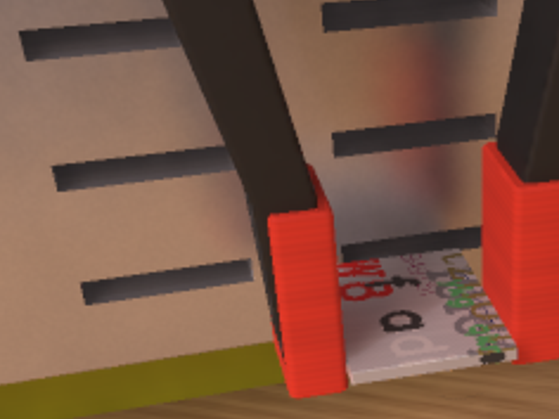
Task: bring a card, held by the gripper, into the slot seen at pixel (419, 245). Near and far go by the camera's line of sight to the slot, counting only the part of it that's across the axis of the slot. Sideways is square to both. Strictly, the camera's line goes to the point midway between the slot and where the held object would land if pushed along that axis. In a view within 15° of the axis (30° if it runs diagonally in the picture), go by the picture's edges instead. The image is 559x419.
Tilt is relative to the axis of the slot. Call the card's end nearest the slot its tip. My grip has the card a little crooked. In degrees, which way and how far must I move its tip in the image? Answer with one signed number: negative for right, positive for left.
2°

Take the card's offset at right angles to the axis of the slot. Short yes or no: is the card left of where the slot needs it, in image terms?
Yes

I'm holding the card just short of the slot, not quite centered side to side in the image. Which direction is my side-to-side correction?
Rightward.

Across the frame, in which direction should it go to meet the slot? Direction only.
right
